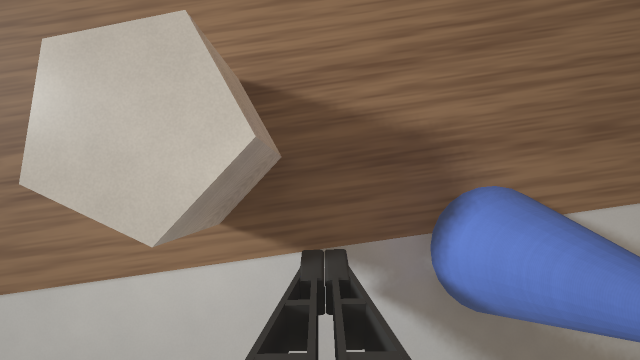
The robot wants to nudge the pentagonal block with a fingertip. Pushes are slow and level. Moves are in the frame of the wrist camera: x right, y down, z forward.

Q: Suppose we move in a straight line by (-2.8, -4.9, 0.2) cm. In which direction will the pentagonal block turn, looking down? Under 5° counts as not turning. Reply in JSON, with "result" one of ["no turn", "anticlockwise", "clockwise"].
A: {"result": "anticlockwise"}
